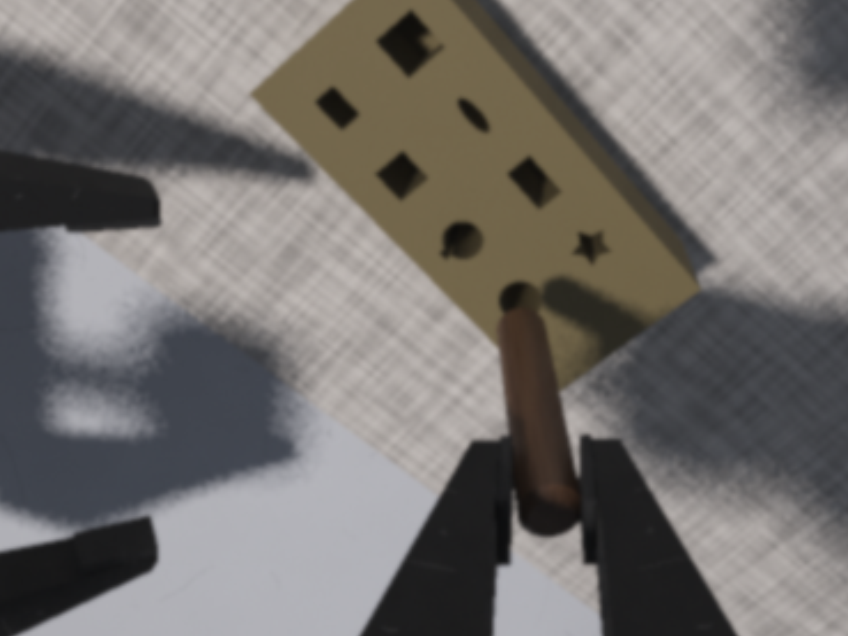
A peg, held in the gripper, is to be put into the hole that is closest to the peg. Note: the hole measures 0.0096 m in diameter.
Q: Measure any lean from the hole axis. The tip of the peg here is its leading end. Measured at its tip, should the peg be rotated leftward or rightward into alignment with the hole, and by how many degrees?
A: Rightward, 6°

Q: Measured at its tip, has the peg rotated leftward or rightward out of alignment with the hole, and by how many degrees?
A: Leftward, 6°

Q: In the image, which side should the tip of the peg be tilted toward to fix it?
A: Right

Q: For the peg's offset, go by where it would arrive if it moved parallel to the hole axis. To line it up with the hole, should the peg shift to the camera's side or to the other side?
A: the other side

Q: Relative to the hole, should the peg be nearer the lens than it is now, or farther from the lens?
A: Farther

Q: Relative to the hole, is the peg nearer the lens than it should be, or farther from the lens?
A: Nearer

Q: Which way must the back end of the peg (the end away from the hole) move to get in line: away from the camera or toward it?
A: Toward it
